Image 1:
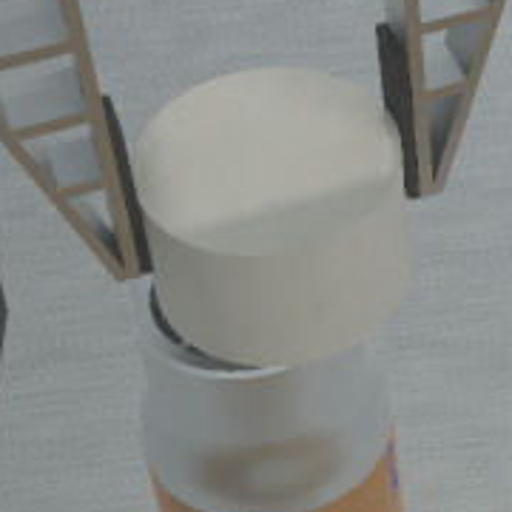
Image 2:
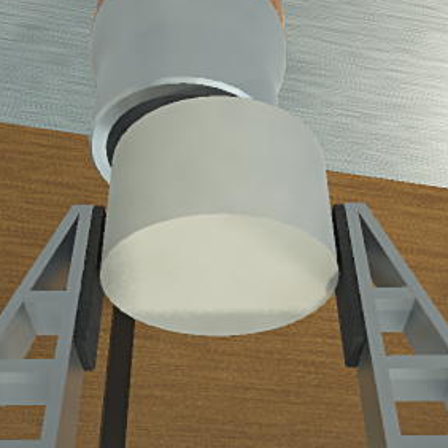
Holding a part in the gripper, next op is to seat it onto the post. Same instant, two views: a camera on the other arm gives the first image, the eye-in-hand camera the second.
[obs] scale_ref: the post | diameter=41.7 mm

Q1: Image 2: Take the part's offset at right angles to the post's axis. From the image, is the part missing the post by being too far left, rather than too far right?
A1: No
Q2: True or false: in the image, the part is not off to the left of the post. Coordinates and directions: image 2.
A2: True
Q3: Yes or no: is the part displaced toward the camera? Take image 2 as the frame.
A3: No
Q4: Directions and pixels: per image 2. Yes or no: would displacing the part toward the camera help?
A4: Yes
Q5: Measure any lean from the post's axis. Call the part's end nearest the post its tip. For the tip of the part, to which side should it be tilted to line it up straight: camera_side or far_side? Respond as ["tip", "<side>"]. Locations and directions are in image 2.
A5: ["tip", "far_side"]
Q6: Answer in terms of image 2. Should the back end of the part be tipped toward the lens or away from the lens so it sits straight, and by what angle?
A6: Toward the lens, 3°
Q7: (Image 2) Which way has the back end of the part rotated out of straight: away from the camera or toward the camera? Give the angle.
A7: Away from the camera, 3°
